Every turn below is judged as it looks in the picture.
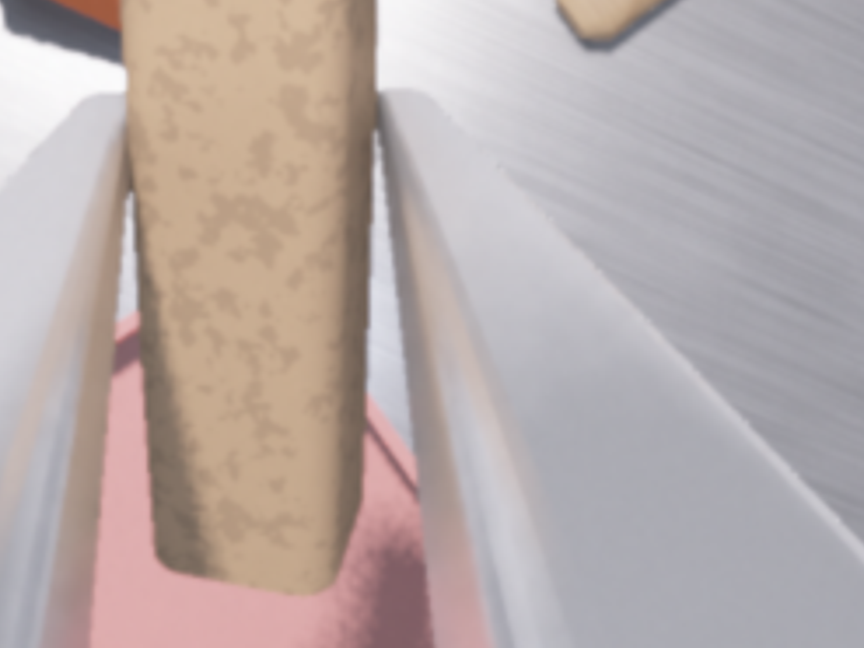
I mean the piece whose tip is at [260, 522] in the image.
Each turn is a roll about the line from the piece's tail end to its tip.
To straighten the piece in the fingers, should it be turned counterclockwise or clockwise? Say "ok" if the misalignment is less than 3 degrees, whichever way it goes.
counterclockwise
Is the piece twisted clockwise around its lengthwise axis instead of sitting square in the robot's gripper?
yes
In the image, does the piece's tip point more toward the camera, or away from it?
away
